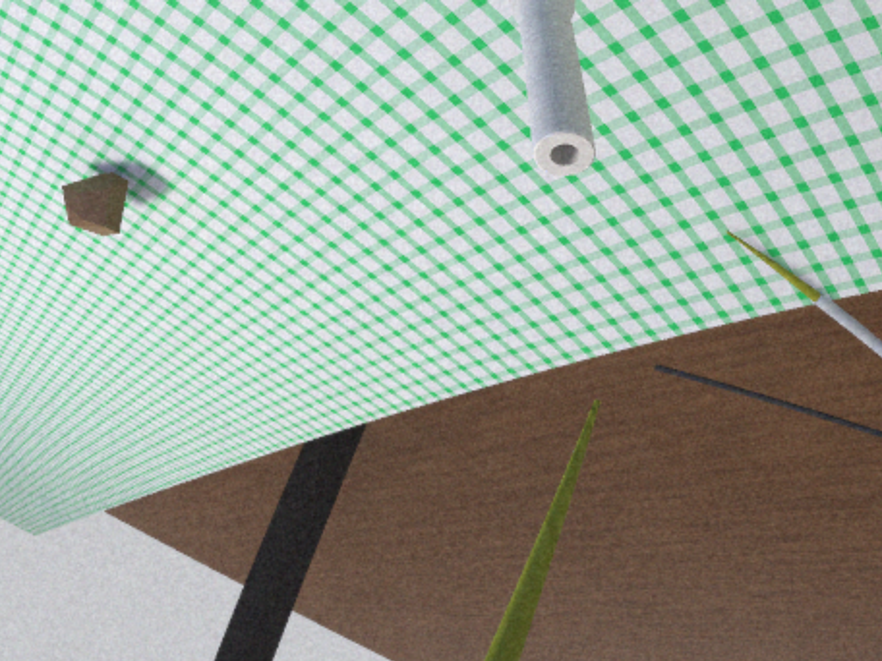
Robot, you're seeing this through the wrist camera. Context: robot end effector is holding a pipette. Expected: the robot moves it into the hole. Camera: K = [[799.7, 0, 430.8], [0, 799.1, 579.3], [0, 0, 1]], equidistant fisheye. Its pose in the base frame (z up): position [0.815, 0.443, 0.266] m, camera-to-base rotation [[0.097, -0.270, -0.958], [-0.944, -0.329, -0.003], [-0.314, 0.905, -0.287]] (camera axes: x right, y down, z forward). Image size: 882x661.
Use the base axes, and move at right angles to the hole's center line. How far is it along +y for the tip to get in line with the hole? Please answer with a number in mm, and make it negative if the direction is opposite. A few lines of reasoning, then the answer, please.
Move right ≈ -1.1 mm, along [0.32, -0.90, -0.29]
Move farther from the camera ≈ -6.7 mm, along [-0.95, -0.31, -0.06]
y: -1.1 × -0.9 + -6.7 × -0.31 = 3.1 mm
So: 3.1

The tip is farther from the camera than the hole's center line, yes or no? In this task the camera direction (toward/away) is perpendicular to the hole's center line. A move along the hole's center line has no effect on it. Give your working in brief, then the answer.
Tip at [597, 401], hole at [564, 155]
Gap along the axis ≈ 56.8 mm
Pushed straight in, it lands at [572, 177]
Its miss has a component of 22.8 px farther from the camera
Scale that way ≈ 3.39 px/mm
Offset = 22.8 / 3.39 = 6.7 mm
So: Yes

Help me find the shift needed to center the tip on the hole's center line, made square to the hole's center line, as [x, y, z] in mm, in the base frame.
[6.0, 3.1, 0.7]

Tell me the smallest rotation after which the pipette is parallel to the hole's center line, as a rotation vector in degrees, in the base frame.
[21, 2, 0]

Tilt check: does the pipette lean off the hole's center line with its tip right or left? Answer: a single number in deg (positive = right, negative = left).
20

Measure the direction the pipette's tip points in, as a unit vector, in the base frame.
[-0.01, -0.06, -1.00]

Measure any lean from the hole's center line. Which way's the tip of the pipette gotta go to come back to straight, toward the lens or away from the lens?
Toward
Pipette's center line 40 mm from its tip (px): [522, 606]
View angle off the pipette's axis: 57°
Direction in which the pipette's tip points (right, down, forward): [0.37, -0.88, 0.30]
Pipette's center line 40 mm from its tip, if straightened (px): [612, 624]
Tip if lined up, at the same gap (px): [589, 381]
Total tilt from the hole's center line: 21°
